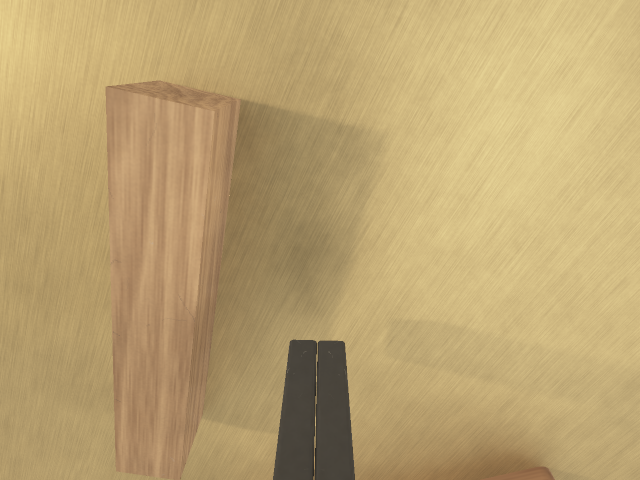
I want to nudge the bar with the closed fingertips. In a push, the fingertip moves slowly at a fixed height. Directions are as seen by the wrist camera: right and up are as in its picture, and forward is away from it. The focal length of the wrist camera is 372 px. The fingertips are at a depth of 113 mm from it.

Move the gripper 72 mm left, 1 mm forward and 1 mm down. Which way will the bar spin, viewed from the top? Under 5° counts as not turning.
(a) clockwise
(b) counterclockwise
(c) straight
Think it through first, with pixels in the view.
The push goes from [316, 359] to [83, 361].
In the view, it goes mostly left.
The center of mass is at [171, 307]. Projected to the push's height, it's at [161, 322].
The push's line passes below the center of mass.
Pushing left, below the center of mass, turns it clockwise.
Answer: a
